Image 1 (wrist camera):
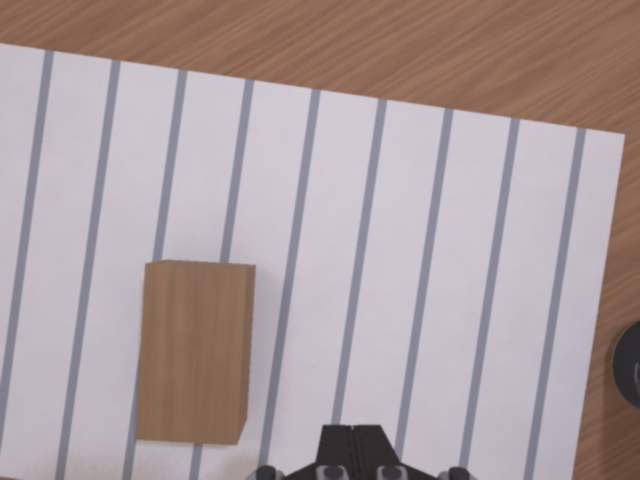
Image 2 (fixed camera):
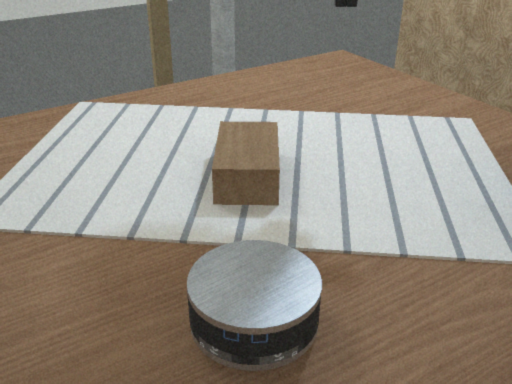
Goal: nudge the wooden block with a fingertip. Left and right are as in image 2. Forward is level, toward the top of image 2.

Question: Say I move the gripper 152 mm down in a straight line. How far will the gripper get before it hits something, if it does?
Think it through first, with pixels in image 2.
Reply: Path of the gripper's tip: (345, 5) to (331, 165)
Height above the table: 159 mm to 7 mm
Nothing is in the way.
Answer: All the way
